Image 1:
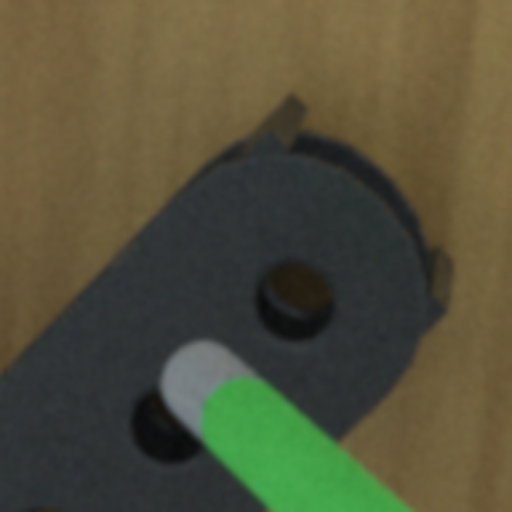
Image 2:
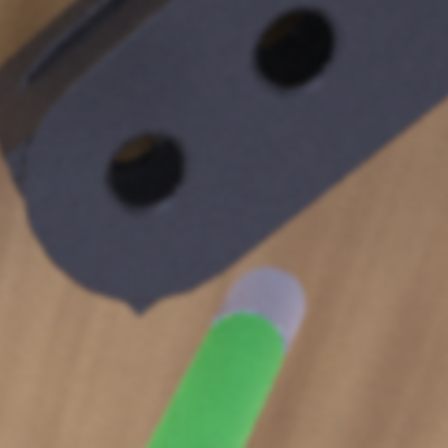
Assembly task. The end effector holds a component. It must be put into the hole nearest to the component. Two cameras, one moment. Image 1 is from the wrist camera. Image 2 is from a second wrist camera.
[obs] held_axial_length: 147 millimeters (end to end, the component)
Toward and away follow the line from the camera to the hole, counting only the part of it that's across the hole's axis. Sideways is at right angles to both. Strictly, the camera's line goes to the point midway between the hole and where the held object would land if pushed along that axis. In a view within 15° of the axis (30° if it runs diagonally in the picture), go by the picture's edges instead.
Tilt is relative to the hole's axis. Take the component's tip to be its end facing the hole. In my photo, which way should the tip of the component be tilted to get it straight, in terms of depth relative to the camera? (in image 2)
Toward the camera

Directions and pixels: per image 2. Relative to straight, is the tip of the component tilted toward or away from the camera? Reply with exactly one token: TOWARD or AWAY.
AWAY

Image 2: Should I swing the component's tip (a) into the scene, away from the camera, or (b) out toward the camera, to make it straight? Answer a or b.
b

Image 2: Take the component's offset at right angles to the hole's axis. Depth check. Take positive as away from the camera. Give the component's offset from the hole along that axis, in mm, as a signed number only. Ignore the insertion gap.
+4.5

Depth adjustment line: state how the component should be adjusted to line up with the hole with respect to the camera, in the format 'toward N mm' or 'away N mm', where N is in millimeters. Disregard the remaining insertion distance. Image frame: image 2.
toward 4.5 mm

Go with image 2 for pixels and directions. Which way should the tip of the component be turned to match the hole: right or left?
Left

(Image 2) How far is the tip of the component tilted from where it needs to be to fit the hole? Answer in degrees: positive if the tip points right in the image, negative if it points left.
+18°

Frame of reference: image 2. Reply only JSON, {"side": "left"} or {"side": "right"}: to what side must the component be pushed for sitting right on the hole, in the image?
{"side": "left"}

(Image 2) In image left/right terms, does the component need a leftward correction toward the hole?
Yes
